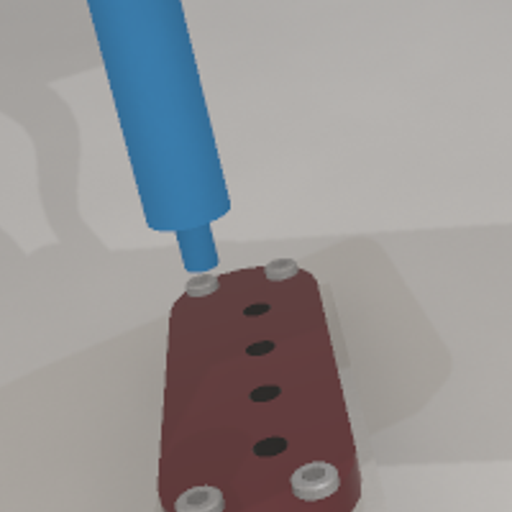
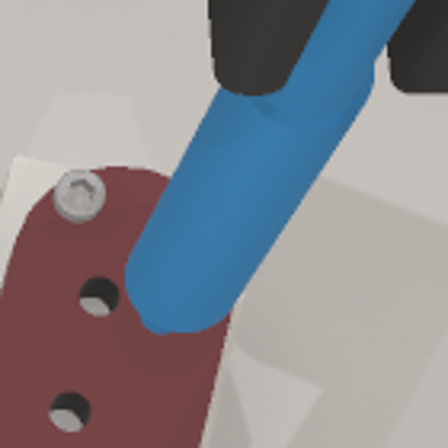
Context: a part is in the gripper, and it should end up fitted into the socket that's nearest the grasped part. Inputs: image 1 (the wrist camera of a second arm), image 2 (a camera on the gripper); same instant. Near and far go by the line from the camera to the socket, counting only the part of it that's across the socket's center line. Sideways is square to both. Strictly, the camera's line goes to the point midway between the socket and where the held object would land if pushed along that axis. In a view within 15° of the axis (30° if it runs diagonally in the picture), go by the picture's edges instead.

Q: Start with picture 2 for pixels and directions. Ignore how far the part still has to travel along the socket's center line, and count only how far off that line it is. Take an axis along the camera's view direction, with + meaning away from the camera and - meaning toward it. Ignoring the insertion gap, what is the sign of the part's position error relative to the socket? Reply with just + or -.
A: +

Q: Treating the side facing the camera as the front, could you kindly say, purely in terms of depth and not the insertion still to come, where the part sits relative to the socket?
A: Behind it

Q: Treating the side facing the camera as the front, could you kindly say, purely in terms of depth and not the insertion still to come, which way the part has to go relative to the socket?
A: Toward the front

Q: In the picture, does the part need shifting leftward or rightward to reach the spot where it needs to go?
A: It needs shifting leftward.

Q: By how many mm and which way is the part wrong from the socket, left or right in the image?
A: 3.1 mm right

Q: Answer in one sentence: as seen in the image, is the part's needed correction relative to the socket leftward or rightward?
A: Its needed correction is leftward.
